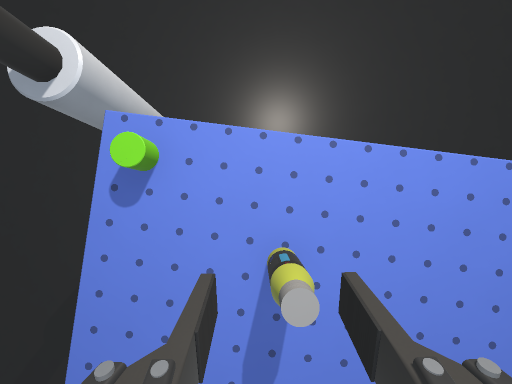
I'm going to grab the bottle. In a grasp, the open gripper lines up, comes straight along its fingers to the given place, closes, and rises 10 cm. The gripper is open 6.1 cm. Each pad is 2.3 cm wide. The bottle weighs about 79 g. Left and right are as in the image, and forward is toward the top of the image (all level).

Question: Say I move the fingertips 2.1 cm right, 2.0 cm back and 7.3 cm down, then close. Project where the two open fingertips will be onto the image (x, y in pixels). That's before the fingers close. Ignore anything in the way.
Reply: (258, 281) and (333, 280)

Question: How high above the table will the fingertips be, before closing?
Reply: 9.2 cm

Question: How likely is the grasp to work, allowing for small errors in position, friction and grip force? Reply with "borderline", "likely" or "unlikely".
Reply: likely

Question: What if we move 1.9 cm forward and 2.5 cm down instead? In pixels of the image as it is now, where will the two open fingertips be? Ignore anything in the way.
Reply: (224, 244) and (324, 243)

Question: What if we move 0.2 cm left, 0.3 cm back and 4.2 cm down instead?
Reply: (224, 271) and (313, 270)

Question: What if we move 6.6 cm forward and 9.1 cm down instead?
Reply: (235, 178) and (302, 177)

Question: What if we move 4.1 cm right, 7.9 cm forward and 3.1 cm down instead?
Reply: (289, 148) and (384, 147)

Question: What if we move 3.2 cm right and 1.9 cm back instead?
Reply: (281, 332) and (405, 331)

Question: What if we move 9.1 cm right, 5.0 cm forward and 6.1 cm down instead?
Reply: (349, 195) and (428, 194)

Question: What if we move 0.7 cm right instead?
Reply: (230, 293) and (353, 292)

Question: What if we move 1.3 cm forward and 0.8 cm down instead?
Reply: (219, 263) and (334, 262)
